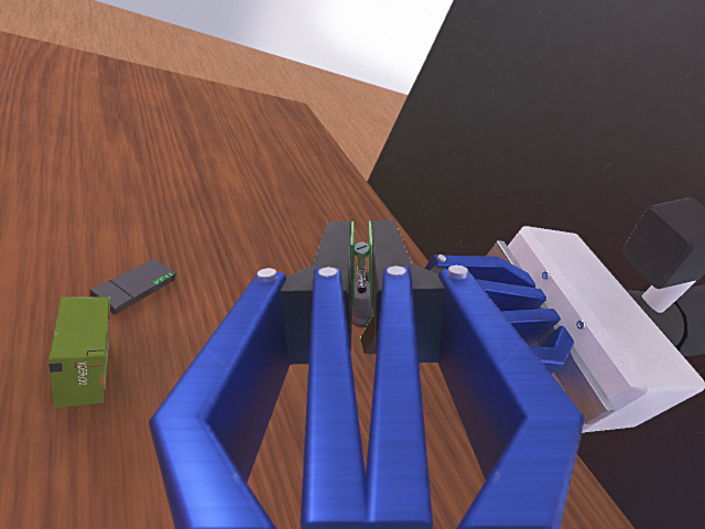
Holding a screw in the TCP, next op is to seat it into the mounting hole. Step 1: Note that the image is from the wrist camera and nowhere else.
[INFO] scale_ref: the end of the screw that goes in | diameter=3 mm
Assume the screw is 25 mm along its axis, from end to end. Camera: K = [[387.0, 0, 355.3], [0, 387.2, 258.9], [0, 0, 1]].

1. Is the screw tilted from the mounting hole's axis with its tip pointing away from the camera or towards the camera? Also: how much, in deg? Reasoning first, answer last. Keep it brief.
Tip at [361, 284]
20 mm back along its center line: [361, 255]
If it were straight, that would be at [360, 253]
The difference has a component of 2.1 px towards the camera
At about 2.12 px/mm, that's 2.1 / 2.12 = 1.0 mm
Its back end leans asin(1.0 / 20) = 3° that way, so its tip points away from the camera
Answer: 3° away

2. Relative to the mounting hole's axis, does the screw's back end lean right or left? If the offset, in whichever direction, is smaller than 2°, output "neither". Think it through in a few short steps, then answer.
Tip at [361, 284]
20 mm back along its center line: [361, 255]
If it were straight, that would be at [360, 253]
The difference has a component of 0.9 px right
At about 2.74 px/mm, that's 0.9 / 2.74 = 0.3 mm
Its back end leans asin(0.3 / 20) = 1° that way, so its tip points left
Answer: neither

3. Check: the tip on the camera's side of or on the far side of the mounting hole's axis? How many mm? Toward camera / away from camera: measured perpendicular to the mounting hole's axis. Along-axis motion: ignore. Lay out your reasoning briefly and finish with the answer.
Tip at [361, 284], mounting hole at [361, 289]
Gap along the axis ≈ 8.2 mm
Pushed straight in, it lands at [361, 295]
Its miss has a component of 6.5 px towards the camera
Scale that way ≈ 1.96 px/mm
Offset = 6.5 / 1.96 = 3.3 mm
Answer: 3.3 mm to the camera's side

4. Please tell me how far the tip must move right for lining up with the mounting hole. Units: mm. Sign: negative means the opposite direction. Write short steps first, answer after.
Tip at [361, 284], mounting hole at [361, 289]
Gap along the axis ≈ 8.2 mm
Pushed straight in, it lands at [361, 295]
Its miss has a component of 0.3 px left
Scale that way ≈ 2.35 px/mm
Offset = 0.3 / 2.35 = 0.1 mm
Answer: +0.1
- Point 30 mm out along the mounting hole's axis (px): [360, 243]
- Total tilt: 3°
